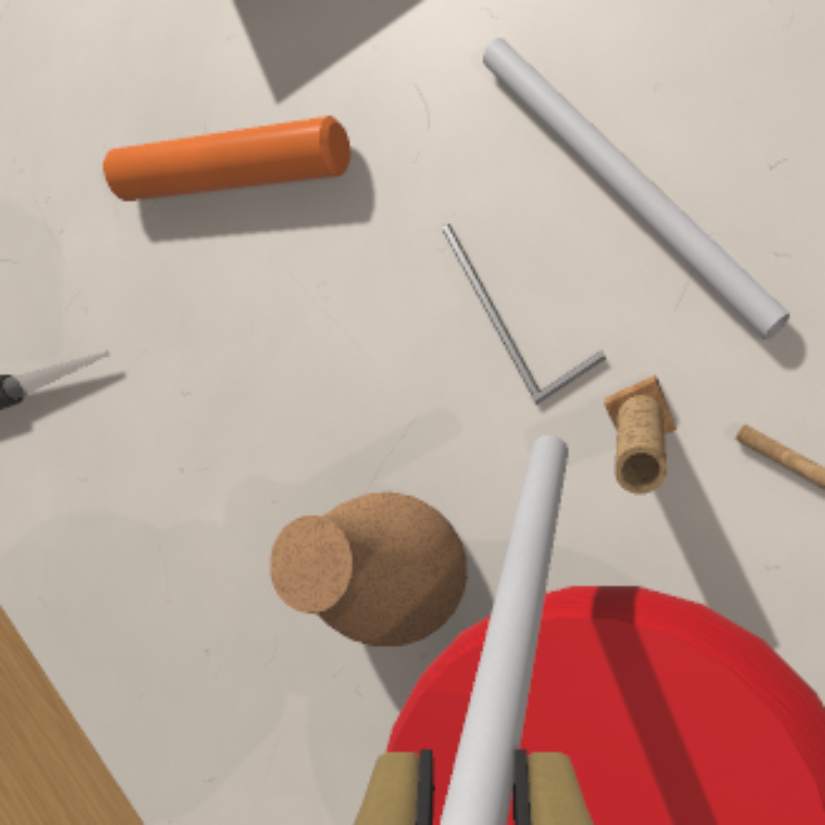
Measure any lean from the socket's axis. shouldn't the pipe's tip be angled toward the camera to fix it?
no

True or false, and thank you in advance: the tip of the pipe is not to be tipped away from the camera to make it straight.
False

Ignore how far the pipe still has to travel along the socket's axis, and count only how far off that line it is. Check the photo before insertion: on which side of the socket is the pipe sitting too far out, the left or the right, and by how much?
The left, 22.8 mm

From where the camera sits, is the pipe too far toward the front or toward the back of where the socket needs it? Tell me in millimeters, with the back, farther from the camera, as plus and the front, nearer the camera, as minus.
-5.5 mm

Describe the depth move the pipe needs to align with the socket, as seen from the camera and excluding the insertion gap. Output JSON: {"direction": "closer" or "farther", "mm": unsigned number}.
{"direction": "farther", "mm": 5.5}
